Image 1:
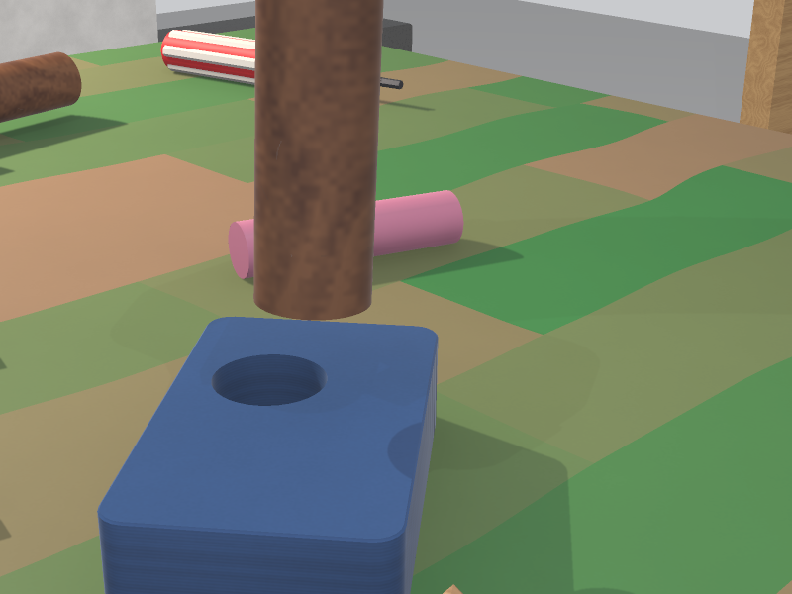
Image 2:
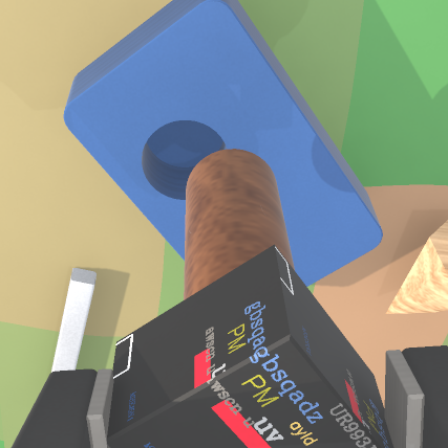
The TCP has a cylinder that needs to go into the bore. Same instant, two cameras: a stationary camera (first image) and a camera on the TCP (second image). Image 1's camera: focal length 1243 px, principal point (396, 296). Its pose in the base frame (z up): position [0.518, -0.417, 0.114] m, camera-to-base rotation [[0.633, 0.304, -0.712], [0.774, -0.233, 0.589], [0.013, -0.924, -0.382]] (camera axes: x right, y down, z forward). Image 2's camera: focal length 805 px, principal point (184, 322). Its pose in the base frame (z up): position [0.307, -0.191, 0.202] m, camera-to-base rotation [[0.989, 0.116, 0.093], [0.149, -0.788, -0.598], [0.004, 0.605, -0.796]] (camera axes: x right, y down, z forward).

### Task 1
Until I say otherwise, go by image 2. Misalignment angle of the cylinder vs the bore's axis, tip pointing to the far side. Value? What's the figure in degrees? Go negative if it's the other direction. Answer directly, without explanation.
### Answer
4

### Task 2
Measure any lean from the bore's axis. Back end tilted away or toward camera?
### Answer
toward

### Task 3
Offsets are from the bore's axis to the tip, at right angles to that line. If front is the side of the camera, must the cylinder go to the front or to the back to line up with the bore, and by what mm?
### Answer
To the back, 0.7 mm.

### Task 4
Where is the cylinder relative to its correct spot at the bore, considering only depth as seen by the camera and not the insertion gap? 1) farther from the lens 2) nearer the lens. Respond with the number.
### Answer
2
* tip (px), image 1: (312, 299)
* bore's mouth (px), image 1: (269, 379)
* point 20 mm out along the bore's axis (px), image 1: (266, 290)
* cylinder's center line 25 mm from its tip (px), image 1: (315, 175)
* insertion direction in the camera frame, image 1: [-0.01, 0.92, 0.38]
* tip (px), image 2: (231, 192)
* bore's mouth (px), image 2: (185, 161)
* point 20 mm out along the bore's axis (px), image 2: (185, 196)
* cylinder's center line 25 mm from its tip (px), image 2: (235, 238)
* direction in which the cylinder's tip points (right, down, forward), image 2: [0.01, -0.56, 0.83]
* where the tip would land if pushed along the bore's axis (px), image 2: (227, 156)
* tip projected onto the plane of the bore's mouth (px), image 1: (314, 394)

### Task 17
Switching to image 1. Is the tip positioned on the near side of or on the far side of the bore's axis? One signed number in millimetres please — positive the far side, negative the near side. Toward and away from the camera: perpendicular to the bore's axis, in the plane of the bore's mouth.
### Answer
-7.5

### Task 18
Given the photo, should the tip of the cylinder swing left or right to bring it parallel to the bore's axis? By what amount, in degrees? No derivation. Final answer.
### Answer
2 deg right

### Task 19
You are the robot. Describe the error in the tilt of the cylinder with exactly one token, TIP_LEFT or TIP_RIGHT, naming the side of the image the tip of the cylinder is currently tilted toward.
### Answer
TIP_LEFT
